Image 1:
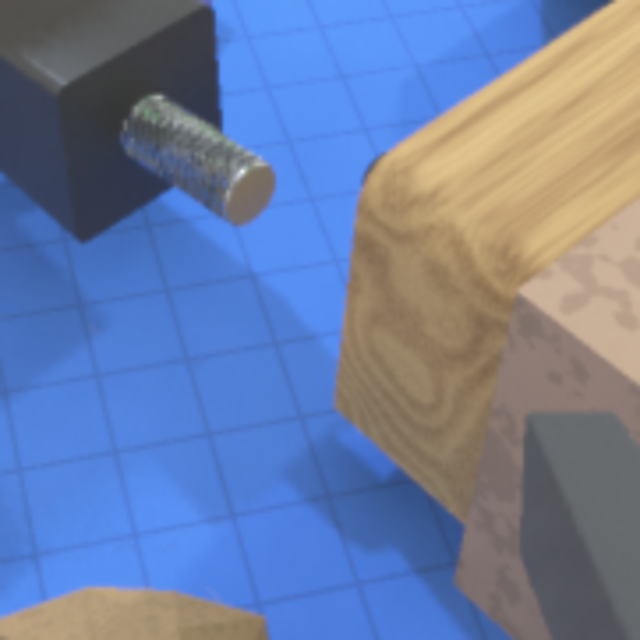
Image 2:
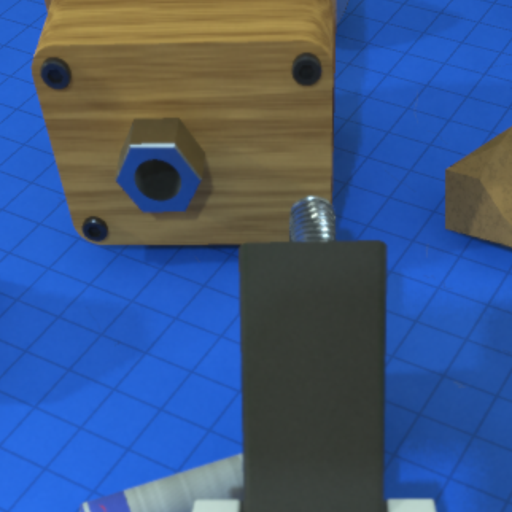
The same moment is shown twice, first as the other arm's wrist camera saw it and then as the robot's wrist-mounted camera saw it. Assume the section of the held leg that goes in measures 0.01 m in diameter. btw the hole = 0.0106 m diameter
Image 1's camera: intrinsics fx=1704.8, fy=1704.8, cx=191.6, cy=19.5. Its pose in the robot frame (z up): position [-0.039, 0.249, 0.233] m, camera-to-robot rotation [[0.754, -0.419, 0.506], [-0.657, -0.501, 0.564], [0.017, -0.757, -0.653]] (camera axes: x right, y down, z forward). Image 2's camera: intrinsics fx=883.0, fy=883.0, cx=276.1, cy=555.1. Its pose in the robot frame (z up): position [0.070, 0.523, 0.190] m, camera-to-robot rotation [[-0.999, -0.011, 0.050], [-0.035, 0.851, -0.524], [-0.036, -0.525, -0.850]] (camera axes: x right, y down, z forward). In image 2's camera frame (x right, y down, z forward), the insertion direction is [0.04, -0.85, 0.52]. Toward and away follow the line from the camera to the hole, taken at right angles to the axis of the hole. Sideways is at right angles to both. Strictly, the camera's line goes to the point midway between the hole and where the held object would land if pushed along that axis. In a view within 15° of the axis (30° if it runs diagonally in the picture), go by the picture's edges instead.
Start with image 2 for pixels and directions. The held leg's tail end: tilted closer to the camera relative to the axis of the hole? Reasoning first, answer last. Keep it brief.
Tip at (312, 212)
50 mm back along its center line: (313, 408)
If it were straight, that would be at (308, 387)
The difference has a component of 22.0 px farther from the camera
At about 3.64 px/mm, that's 22.0 / 3.64 = 6.0 mm
Its tail end leans asin(6.0 / 50) = 7° that way, so its tip points closer to the camera
=> No

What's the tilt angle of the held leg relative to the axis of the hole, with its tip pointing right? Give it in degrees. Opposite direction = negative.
-2

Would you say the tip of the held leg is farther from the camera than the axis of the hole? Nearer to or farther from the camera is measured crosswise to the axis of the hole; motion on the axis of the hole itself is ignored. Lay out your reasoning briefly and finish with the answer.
Image 2: tip at (312, 212), hole at (157, 180)
Image 1: tip at (251, 195), hole at (491, 126)
Let g be the gap along the axis, d the offset away from image 2's camera, and s the offset to the right in image 2
s ≈ 34.3 mm
In image 2 it looks -1.2 mm out along the axis: 0.59 g + 0.8 d - 0.11 s = -1.2
In image 1 it looks 20.1 mm out along the axis: 0.91 g - 0.35 d + 0.22 s = 20.1
Solving: g = 11.7 mm, d = -5.4 mm
=> No

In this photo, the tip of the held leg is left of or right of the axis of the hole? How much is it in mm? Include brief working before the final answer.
Tip at (312, 212), hole at (157, 180)
Gap along the axis ≈ 11.7 mm
Pushed straight in, it lands at (313, 178)
Its miss has a component of 154.6 px right
Scale that way ≈ 4.51 px/mm
Offset = 154.6 / 4.51 = 34.3 mm
=> Right, 34.3 mm
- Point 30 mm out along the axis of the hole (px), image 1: (340, 18)
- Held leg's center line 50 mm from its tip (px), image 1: (26, 44)
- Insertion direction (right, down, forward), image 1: [0.66, 0.50, -0.56]
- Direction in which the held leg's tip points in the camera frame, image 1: [0.67, 0.40, -0.63]
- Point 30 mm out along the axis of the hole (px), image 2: (142, 272)
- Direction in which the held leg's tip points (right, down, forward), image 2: [0.01, -0.91, 0.41]
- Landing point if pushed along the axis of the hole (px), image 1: (312, 246)

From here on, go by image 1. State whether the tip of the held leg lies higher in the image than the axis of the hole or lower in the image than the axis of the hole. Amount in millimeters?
Lower, 27.4 mm

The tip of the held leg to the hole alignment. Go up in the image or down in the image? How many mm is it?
Up, 27.4 mm
